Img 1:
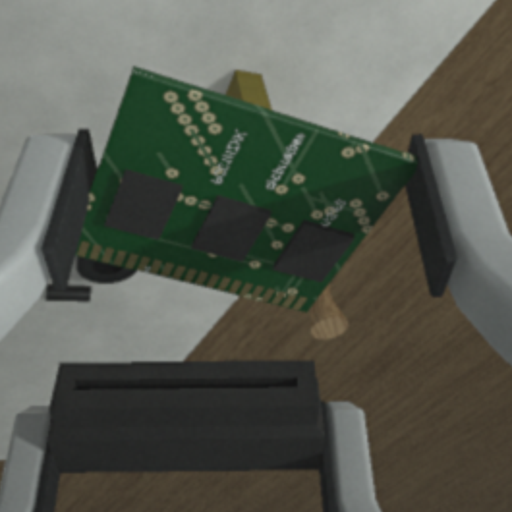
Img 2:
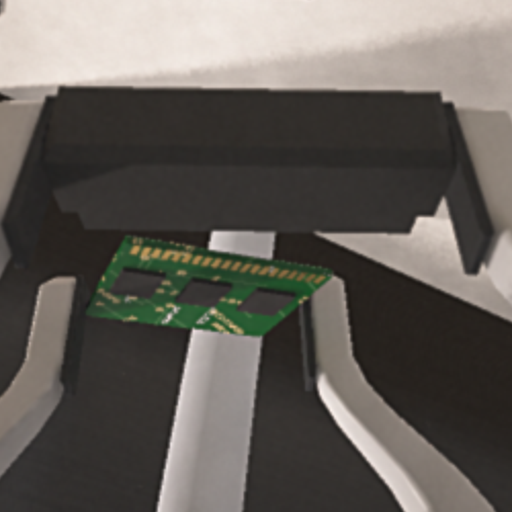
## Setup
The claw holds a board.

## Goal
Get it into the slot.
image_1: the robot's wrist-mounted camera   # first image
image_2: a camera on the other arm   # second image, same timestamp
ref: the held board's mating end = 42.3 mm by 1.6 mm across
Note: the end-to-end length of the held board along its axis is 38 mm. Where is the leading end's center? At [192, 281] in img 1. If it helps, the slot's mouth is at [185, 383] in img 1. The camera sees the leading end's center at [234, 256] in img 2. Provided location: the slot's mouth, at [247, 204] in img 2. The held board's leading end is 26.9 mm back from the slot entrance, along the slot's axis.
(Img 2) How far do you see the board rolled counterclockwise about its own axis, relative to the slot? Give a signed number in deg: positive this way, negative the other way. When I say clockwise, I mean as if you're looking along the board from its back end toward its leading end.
-1

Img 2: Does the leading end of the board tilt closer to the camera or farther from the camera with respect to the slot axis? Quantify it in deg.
Farther, 1 deg

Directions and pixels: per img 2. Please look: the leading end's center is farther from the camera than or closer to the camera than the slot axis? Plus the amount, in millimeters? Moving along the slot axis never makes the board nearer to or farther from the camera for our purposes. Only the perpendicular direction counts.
Farther, 2.8 mm

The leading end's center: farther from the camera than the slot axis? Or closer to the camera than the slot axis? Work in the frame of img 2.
Farther

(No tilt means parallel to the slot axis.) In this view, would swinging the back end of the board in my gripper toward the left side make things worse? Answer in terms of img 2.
Yes
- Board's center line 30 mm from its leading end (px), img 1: [260, 159]
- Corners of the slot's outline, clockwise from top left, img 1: [74, 379], [297, 377], [298, 387], [72, 389]
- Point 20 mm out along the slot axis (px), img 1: [179, 320]
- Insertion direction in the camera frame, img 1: [0.00, 0.80, 0.60]
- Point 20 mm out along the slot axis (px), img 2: [247, 256]
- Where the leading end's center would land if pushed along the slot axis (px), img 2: [233, 188]
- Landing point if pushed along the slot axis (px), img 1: [198, 370]
